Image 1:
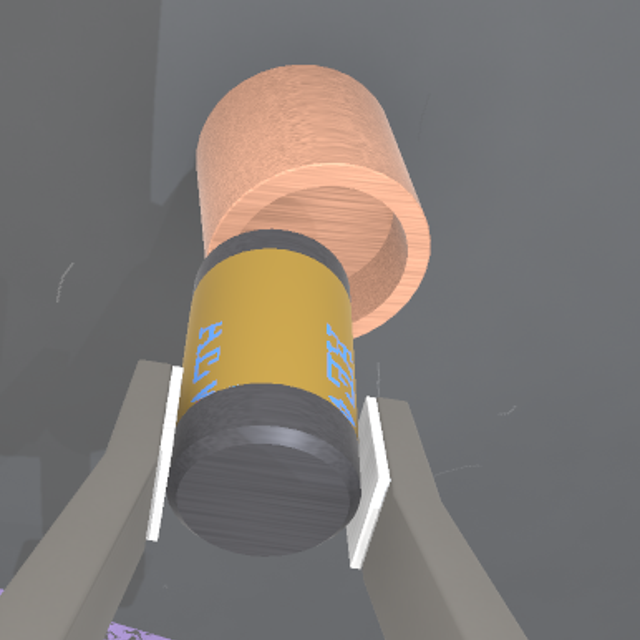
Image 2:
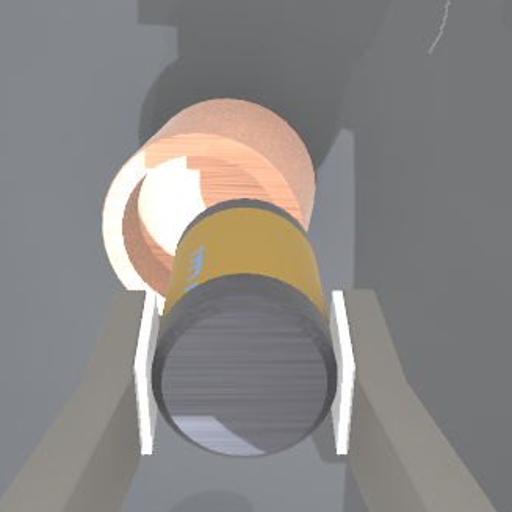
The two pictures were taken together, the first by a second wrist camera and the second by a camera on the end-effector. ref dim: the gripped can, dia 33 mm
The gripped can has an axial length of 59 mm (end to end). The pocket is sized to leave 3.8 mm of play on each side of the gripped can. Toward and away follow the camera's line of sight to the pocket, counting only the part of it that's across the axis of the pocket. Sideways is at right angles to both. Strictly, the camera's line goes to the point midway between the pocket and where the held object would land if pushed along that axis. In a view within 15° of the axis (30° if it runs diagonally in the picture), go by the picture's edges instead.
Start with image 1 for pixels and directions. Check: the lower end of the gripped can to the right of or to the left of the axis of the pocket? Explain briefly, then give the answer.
Leading end at (272, 289), pocket at (319, 263)
Gap along the axis ≈ 13.2 mm
Pushed straight in, it lands at (265, 252)
Its miss has a component of 50.2 px left
Scale that way ≈ 4.45 px/mm
Offset = 50.2 / 4.45 = 11.3 mm
Answer: Left
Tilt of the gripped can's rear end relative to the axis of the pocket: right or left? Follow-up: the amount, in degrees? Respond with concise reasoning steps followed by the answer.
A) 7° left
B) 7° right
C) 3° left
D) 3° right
Leading end at (272, 289)
50 mm back along its center line: (264, 462)
If it were straight, that would be at (302, 467)
The difference has a component of 35.8 px left
At about 5.7 px/mm, that's 35.8 / 5.7 = 6.3 mm
Its rear end leans asin(6.3 / 50) = 7° that way, so its leading end points right
Answer: A
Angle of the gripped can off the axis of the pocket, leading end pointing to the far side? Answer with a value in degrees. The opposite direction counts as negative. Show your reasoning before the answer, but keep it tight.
Leading end at (272, 289)
50 mm back along its center line: (264, 462)
If it were straight, that would be at (302, 467)
The difference has a component of 10.0 px to the near side
At about 3.73 px/mm, that's 10.0 / 3.73 = 2.7 mm
Its rear end leans asin(2.7 / 50) = 3° that way, so its leading end points to the far side
Answer: 3
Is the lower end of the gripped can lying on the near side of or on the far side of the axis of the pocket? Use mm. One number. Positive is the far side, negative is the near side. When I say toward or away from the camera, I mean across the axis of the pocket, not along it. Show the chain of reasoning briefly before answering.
Image 1: leading end at (272, 289), pocket at (319, 263)
Image 2: leading end at (244, 263), pocket at (201, 235)
Let g be the gap along the axis, d the offset away from image 1's camera, and s the offset to the right in image 1
s ≈ -11.3 mm
In image 1 it looks 2.9 mm out along the axis: 0.62 g + 0.79 d + 0.03 s = 2.9
In image 2 it looks 0.7 mm out along the axis: 0.37 g - 0.6 d + 0.7 s = 0.7
Solving: g = 13.2 mm, d = -6.2 mm
Answer: -6.2
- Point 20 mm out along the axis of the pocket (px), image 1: (332, 321)
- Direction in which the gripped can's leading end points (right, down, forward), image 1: [0.03, -0.69, 0.72]
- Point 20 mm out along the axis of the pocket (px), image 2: (185, 263)
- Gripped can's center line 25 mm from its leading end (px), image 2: (244, 306)
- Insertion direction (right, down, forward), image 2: [0.14, -0.41, 0.90]
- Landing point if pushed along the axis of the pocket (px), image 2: (251, 244)
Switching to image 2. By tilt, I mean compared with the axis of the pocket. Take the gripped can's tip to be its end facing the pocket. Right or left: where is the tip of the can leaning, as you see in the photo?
left
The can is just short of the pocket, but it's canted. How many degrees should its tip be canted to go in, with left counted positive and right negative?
-7°
